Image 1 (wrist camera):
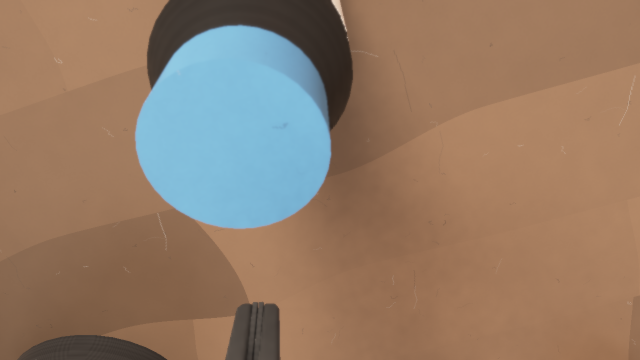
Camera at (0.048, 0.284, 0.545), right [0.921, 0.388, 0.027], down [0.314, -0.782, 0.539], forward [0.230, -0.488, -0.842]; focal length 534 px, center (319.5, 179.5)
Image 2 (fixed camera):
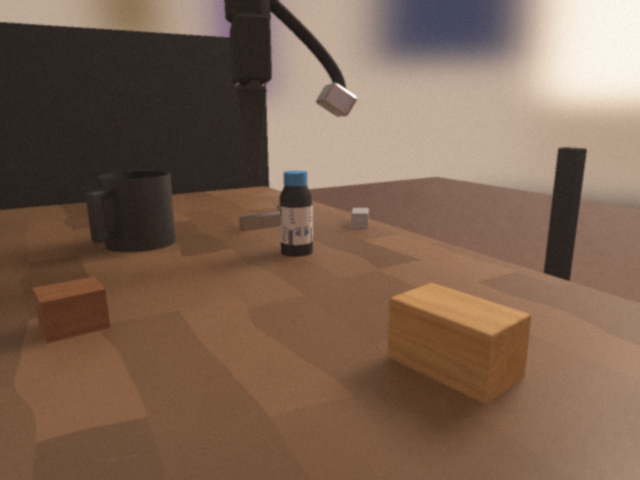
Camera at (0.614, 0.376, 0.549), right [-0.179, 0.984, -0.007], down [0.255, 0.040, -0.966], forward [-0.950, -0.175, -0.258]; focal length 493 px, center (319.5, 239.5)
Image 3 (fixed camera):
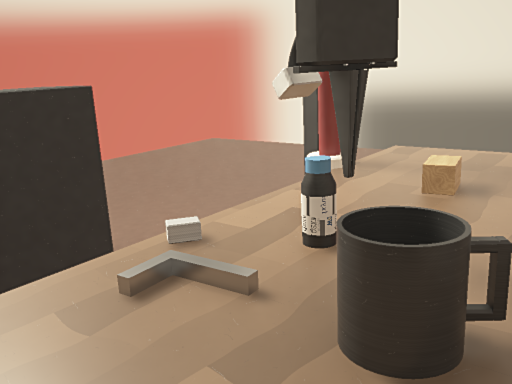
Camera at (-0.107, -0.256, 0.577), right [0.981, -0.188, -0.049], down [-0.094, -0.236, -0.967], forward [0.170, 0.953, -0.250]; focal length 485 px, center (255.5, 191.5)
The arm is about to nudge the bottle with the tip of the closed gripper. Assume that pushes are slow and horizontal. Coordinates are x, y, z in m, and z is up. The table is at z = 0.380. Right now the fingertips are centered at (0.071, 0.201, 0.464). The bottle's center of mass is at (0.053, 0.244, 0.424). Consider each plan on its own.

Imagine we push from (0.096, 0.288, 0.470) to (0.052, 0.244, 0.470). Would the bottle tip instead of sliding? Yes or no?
Yes

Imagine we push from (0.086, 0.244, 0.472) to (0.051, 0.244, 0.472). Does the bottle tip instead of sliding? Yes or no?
Yes

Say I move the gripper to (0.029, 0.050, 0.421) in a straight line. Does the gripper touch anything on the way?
Yes.
